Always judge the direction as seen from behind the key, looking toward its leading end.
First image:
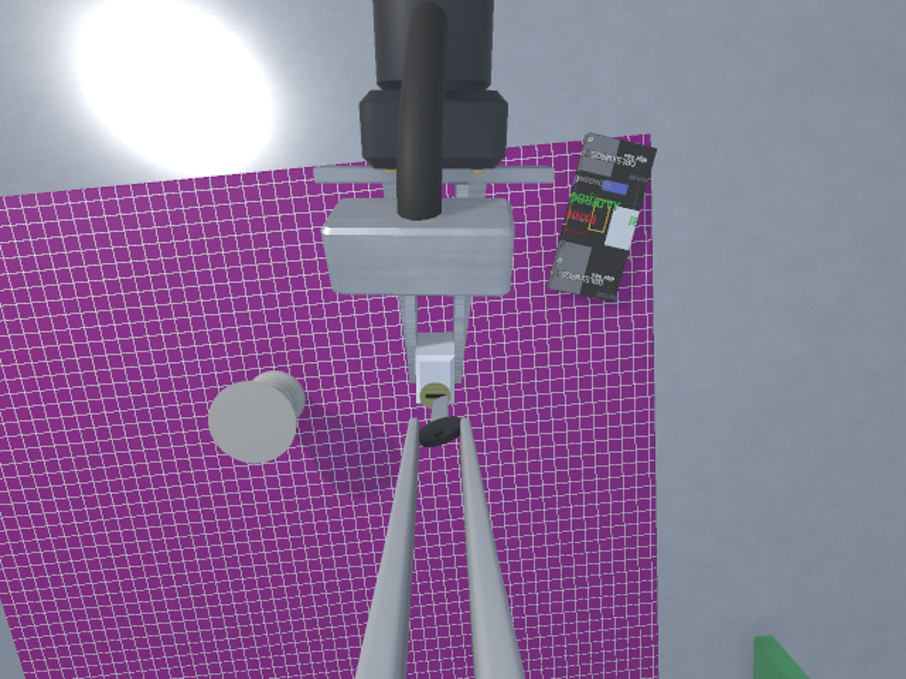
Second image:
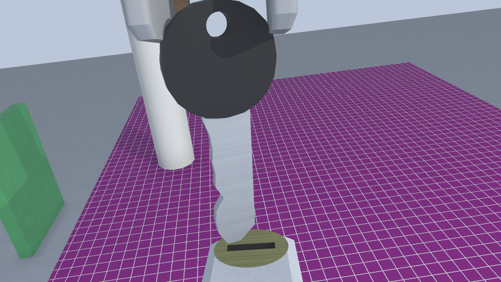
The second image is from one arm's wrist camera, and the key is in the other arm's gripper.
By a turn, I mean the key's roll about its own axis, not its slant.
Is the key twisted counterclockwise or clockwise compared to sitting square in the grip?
Counterclockwise
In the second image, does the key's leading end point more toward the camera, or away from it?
Away
